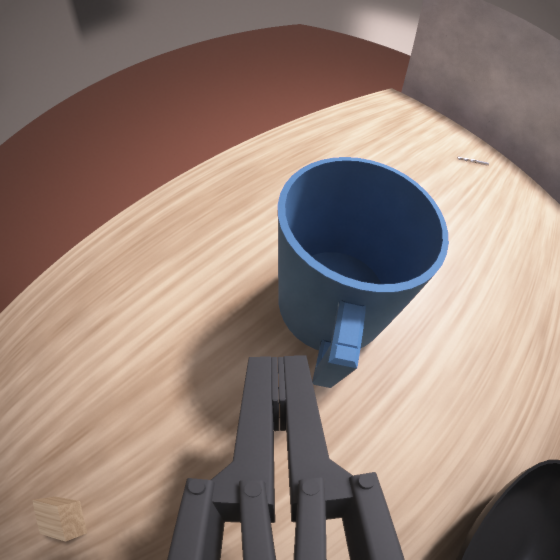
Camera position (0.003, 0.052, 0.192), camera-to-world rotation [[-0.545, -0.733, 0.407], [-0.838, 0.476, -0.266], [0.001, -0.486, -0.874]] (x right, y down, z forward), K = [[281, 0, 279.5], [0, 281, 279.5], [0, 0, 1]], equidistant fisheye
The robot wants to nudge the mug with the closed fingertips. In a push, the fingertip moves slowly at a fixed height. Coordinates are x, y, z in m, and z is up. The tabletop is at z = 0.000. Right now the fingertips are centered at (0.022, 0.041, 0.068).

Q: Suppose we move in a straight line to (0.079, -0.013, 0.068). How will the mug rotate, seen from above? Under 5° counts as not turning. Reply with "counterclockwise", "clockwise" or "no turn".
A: clockwise
